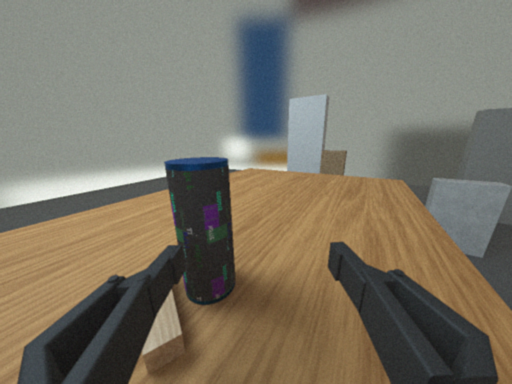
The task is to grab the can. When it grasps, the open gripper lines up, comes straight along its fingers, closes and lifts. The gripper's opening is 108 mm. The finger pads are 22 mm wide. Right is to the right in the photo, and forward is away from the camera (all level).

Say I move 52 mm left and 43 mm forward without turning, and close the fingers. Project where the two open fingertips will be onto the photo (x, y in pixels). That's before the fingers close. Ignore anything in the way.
(147, 230) and (258, 228)

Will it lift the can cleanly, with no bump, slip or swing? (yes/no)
yes
